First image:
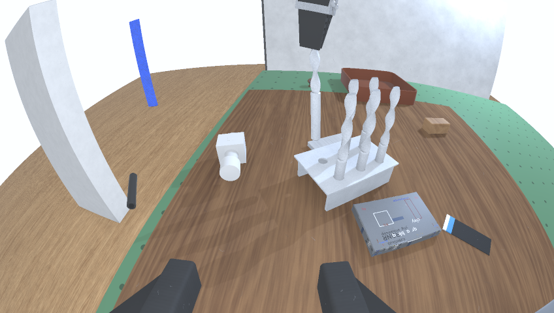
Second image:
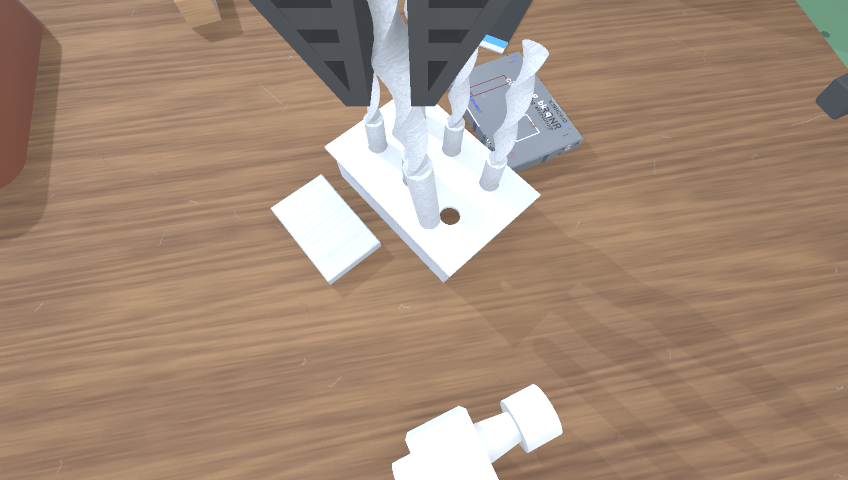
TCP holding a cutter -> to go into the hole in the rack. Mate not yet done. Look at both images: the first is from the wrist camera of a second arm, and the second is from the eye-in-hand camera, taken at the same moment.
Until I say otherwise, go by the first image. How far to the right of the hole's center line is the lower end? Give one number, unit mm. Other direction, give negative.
-8
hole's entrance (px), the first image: (322, 160)
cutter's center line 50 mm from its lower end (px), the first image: (315, 84)
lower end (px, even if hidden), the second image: (429, 220)
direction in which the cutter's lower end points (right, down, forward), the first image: [0.07, 0.87, 0.49]
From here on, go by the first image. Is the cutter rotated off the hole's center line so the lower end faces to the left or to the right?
right
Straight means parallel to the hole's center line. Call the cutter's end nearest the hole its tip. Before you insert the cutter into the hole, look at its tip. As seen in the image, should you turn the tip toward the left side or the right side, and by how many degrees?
The left side, 3 degrees
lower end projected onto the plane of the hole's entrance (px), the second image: (428, 235)
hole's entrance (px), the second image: (449, 215)
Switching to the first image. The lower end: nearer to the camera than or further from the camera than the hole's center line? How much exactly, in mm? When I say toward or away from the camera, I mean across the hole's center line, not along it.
further, 10 mm
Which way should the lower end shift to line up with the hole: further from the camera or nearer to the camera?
nearer
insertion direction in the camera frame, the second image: [-0.01, 0.37, 0.93]
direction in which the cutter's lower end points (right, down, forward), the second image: [0.09, 0.30, 0.95]
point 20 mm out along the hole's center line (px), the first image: (324, 142)
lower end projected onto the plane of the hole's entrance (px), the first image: (314, 153)
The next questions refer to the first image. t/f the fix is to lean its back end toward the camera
true
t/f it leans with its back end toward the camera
false
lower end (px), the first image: (315, 138)
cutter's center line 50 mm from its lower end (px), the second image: (414, 153)
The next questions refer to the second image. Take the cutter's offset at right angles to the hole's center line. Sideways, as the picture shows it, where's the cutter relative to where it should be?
Too far left
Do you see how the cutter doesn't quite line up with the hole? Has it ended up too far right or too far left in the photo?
It's ended up too far left.
